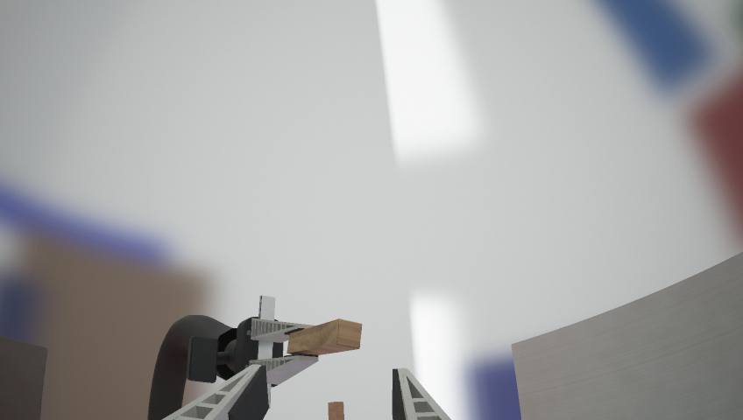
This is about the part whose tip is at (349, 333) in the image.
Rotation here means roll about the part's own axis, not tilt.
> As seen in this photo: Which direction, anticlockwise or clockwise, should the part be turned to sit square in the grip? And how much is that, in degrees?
anticlockwise, 6°

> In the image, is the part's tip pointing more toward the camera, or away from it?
toward

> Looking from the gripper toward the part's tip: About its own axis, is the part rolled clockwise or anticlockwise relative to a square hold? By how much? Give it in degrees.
anticlockwise, 6°
